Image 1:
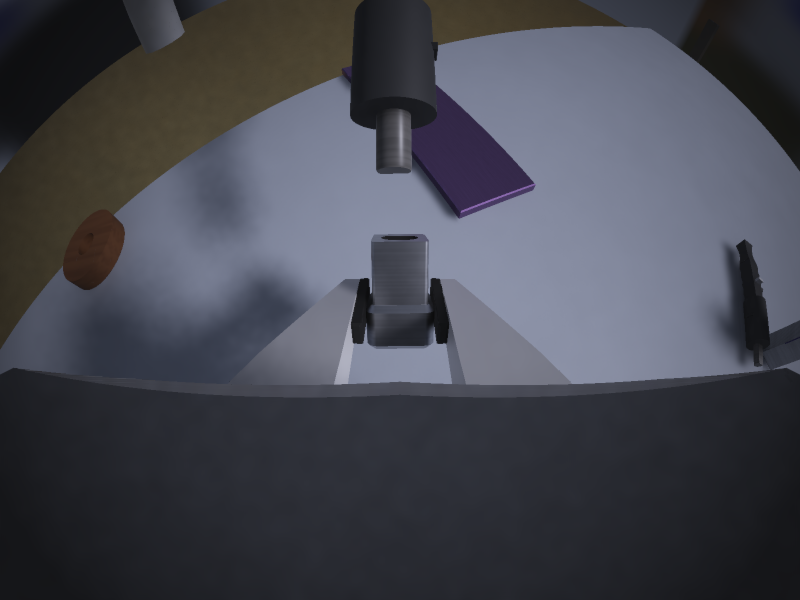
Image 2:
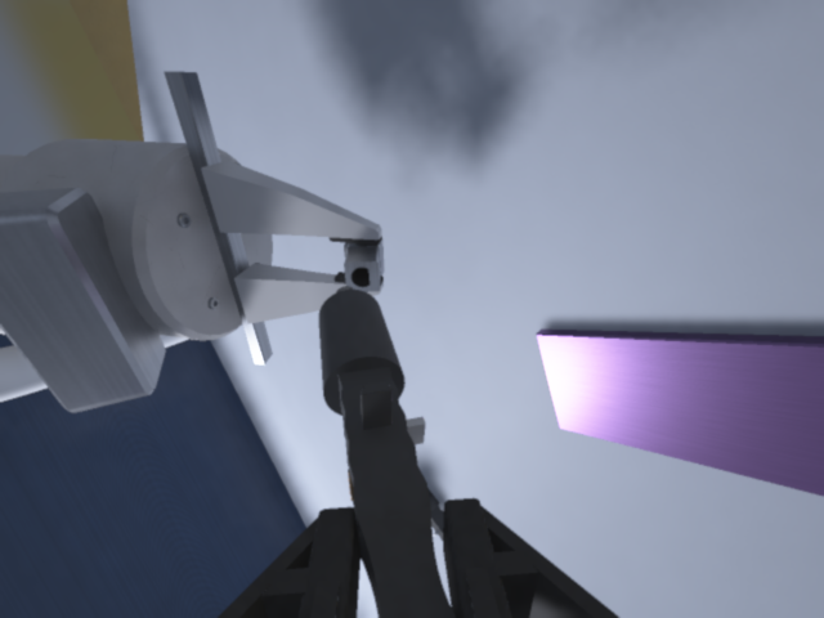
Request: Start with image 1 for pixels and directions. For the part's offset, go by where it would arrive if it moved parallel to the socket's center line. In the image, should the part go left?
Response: No
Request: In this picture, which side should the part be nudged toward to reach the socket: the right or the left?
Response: It should be nudged toward the right.
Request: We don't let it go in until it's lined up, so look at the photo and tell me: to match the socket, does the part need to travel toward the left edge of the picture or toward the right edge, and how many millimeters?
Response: Toward the right edge, 1.1 mm
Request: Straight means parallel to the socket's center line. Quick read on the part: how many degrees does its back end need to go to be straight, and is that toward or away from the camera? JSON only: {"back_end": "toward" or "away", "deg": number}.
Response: {"back_end": "toward", "deg": 11}
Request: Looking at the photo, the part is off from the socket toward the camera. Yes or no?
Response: Yes
